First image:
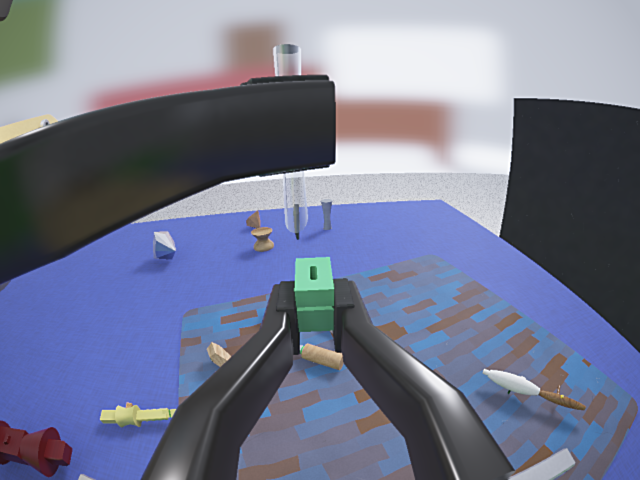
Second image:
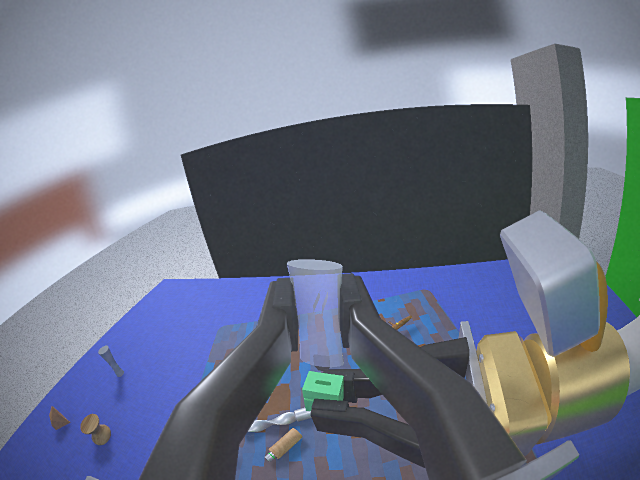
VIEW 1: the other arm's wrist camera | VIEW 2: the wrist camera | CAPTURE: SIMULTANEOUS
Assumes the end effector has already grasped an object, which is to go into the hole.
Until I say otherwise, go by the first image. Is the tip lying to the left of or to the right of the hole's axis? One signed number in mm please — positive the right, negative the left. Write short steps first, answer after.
Tip at [298, 236], hole at [313, 272]
Gap along the axis ≈ 16.8 mm
Pushed straight in, it lands at [301, 275]
Its miss has a component of 12.6 px to the left
Scale that way ≈ 2.7 px/mm
Offset = 12.6 / 2.7 = 4.7 mm
So: -4.7
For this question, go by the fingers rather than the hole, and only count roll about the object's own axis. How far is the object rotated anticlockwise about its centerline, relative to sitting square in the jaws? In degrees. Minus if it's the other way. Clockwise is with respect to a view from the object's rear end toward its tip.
-17
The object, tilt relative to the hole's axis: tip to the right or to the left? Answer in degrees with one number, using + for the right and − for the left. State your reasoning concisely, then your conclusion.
Tip at [298, 236]
50 mm back along its center line: [288, 79]
If it were straight, that would be at [288, 79]
The difference has a component of 0.2 px to the left
At about 3.64 px/mm, that's 0.2 / 3.64 = 0.1 mm
Its rear end leans asin(0.1 / 50) = 0° that way
So: 0
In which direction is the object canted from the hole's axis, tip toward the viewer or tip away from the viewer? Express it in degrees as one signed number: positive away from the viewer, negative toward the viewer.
0
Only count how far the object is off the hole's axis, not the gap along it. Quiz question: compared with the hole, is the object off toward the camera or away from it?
Toward it
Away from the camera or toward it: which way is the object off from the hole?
toward
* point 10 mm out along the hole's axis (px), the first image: [312, 250]
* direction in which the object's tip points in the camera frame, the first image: [0.03, 0.86, 0.51]
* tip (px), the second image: [322, 370]
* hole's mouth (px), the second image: [323, 382]
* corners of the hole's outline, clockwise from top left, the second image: [315, 379], [331, 382], [330, 385], [314, 383]
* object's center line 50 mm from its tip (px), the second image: [315, 284]
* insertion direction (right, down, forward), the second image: [0.05, 0.91, 0.40]
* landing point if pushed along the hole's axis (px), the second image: [323, 389]
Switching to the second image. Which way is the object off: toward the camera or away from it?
Toward the camera, 4.9 mm.
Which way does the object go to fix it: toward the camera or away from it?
Away from the camera, 4.9 mm.
